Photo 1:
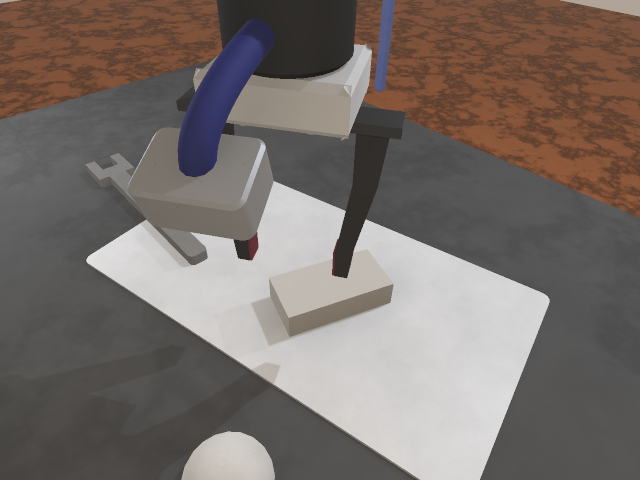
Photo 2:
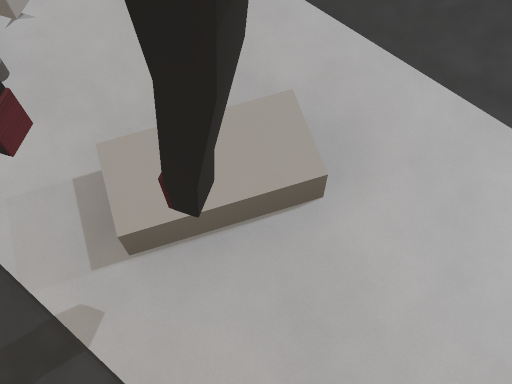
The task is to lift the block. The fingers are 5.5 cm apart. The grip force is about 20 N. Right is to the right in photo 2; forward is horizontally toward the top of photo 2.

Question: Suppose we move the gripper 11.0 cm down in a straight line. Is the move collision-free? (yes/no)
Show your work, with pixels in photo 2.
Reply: Path of the gripper's tip: [98, 164] to [156, 267]
Height above the table: 7.5 cm to -3.5 cm
After 7.6 cm, a finger hits the table at [77, 236].
Answer: no
